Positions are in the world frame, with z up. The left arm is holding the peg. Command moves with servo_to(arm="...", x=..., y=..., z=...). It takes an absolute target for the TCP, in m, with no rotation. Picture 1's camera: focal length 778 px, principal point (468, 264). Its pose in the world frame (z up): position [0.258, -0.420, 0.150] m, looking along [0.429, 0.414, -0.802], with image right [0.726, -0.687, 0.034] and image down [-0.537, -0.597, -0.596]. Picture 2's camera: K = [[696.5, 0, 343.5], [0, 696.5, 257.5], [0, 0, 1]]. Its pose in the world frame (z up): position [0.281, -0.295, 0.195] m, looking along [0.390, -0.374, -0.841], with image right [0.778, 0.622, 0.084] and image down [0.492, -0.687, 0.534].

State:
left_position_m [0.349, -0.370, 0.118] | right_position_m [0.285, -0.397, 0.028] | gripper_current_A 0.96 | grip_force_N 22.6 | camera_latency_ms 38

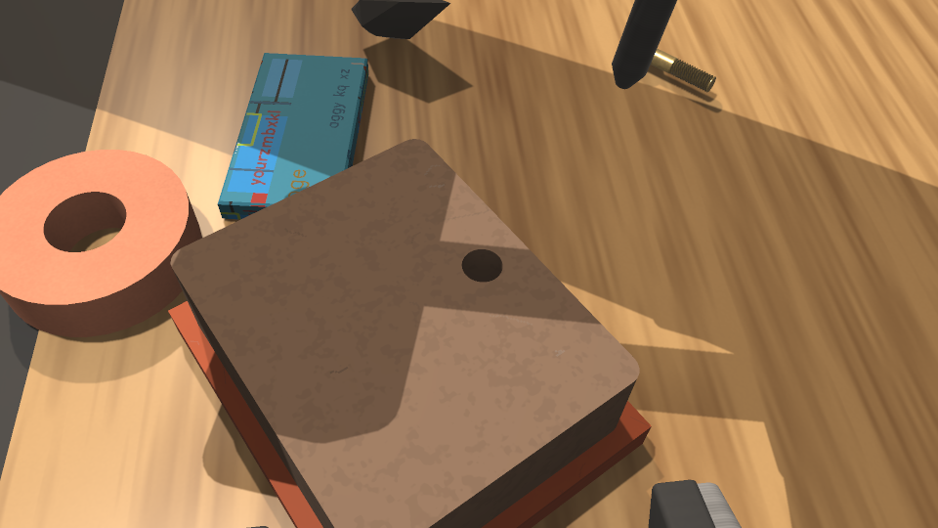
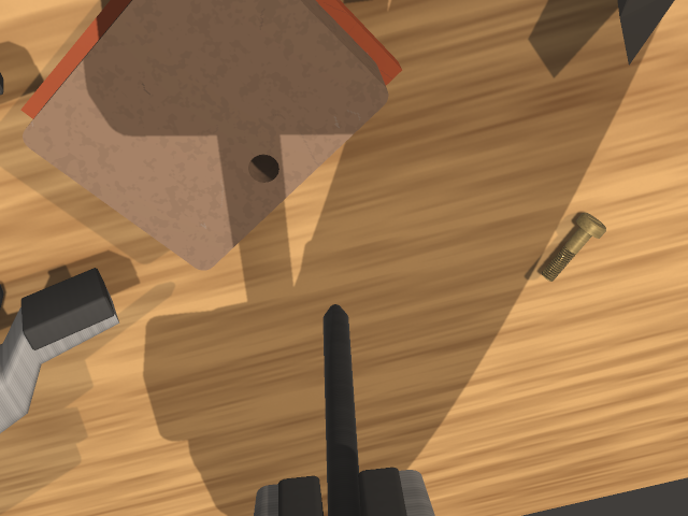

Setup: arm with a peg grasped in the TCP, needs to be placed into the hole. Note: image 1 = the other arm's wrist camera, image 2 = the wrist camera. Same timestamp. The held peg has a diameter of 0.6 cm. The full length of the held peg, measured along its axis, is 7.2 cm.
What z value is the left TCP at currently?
0.118
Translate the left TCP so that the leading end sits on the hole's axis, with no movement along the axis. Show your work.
Now at [0.349, -0.370, 0.118]
Move by [-0.025, 0.006, 0.000]
x: 0.349 - 0.025 = 0.324
y: -0.370 + 0.006 = -0.364
z: 0.118 + 0.000 = 0.118
Answer: servo_to(arm="left", x=0.324, y=-0.364, z=0.118)
